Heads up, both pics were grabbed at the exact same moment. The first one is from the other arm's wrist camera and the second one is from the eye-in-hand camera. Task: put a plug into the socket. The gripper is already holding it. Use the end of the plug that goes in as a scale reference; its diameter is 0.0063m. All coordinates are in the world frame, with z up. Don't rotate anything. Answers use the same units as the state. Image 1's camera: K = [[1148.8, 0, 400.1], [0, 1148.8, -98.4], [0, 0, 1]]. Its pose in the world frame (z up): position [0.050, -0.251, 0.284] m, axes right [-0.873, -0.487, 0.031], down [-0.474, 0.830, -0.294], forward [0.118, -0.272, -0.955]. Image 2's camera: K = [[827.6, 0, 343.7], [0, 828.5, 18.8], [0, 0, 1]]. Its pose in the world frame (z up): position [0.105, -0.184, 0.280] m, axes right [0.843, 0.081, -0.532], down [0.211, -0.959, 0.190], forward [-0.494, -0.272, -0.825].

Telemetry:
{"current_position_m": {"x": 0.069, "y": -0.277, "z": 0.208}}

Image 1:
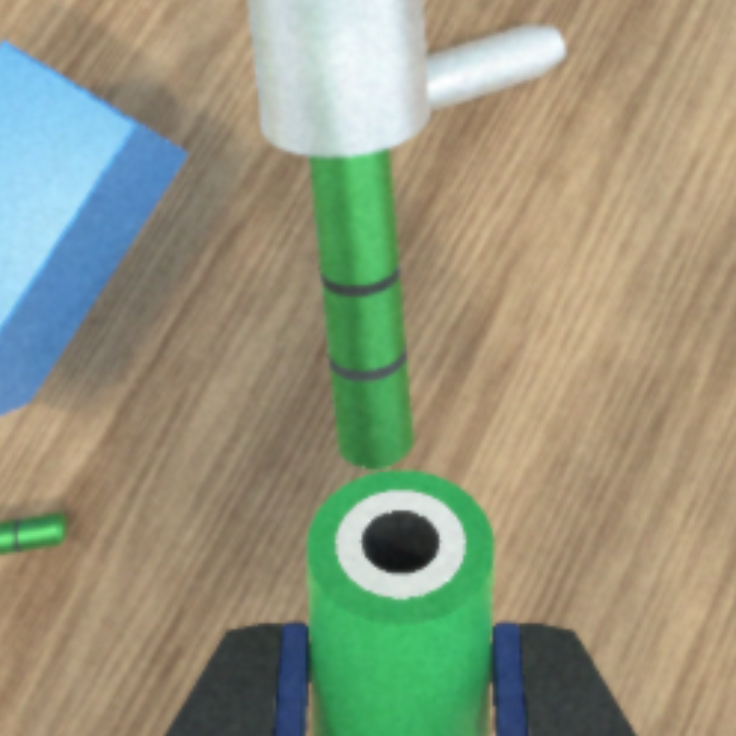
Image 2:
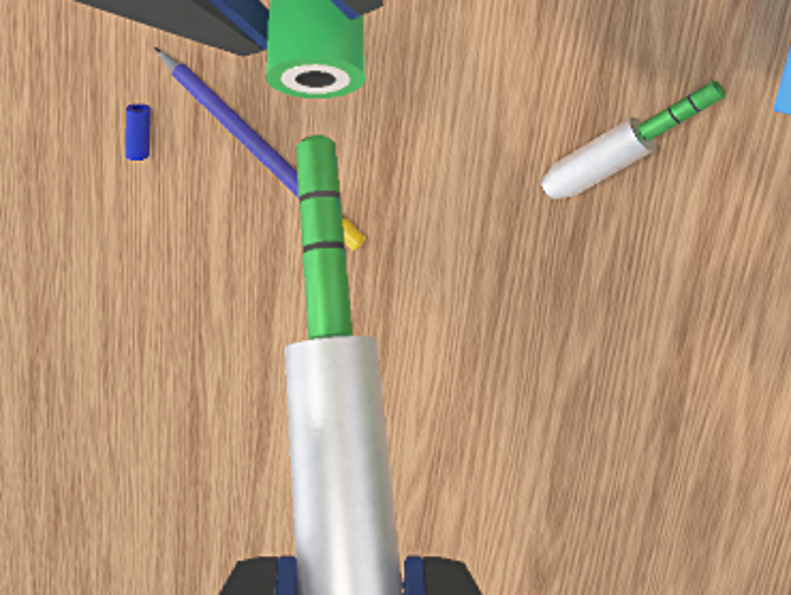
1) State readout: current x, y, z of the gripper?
{"x": 0.069, "y": -0.277, "z": 0.208}
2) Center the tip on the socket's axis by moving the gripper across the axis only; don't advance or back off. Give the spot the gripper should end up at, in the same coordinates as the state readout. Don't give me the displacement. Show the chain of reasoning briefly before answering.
Now at {"x": 0.069, "y": -0.277, "z": 0.208}
Move by {"x": -0.001, "y": -0.002, "z": -0.002}
x: 0.069 - 0.001 = 0.068
y: -0.277 - 0.002 = -0.279
z: 0.208 - 0.002 = 0.206
Final answer: {"x": 0.068, "y": -0.279, "z": 0.206}
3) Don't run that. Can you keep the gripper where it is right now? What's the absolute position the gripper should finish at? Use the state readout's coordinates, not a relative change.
{"x": 0.069, "y": -0.277, "z": 0.208}
